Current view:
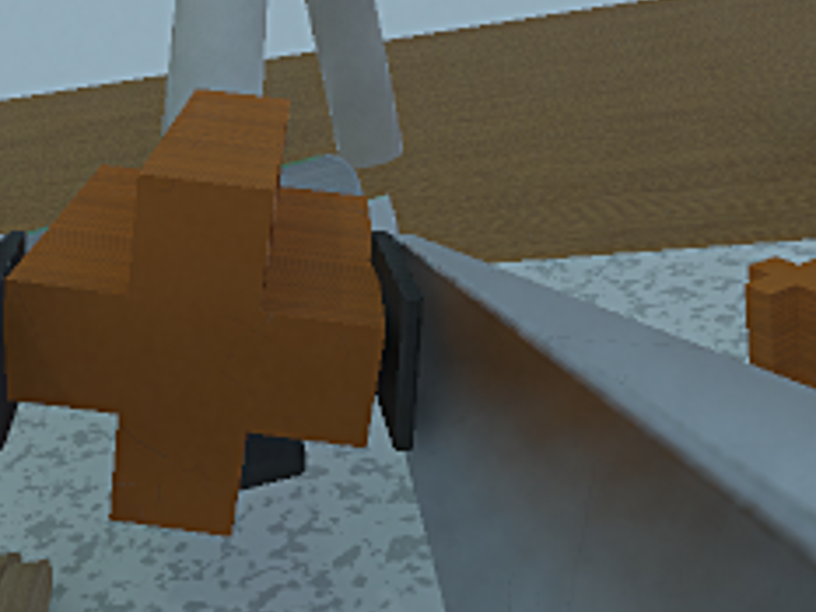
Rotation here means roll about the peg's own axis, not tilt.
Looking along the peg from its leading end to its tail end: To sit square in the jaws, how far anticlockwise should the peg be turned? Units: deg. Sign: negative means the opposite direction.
-6
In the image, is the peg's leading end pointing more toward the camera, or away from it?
away
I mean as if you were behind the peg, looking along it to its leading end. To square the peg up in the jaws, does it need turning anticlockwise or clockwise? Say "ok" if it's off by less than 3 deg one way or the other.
anticlockwise
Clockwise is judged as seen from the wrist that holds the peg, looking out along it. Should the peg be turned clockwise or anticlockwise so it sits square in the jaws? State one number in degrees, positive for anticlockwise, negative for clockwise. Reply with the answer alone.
6
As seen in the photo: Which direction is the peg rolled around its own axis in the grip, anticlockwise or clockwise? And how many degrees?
clockwise, 6 deg
